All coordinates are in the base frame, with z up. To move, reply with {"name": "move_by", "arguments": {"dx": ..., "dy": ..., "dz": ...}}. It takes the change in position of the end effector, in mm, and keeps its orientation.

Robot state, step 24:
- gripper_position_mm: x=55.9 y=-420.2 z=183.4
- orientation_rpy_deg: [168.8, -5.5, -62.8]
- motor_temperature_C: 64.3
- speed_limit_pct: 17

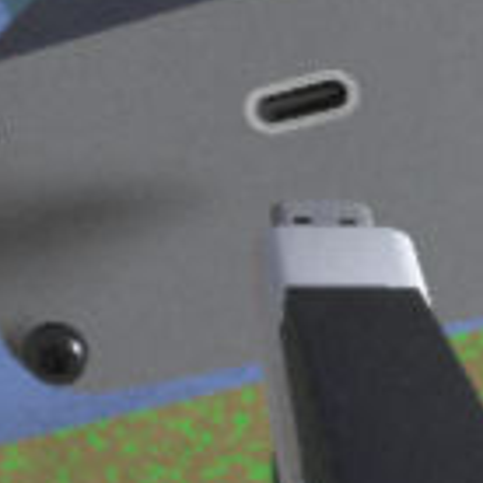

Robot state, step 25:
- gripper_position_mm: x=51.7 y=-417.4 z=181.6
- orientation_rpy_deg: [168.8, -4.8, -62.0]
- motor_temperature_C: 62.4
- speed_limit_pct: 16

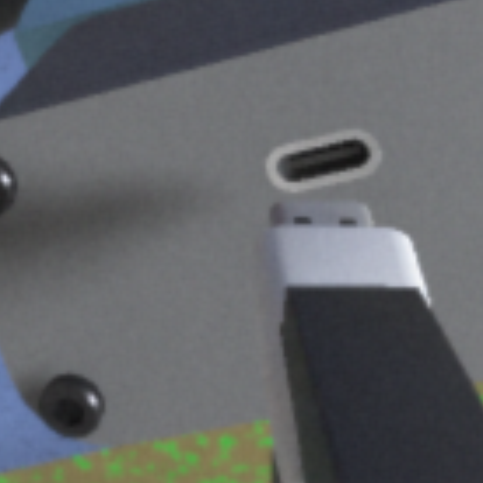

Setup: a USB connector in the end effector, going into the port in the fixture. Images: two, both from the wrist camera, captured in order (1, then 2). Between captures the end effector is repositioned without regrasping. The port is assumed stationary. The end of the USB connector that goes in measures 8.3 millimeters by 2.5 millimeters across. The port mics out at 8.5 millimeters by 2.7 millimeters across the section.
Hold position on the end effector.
{"name": "move_by", "arguments": {"dx": 0.0, "dy": 0.0, "dz": 0.0}}
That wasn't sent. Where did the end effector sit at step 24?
x=55.9 y=-420.2 z=183.4
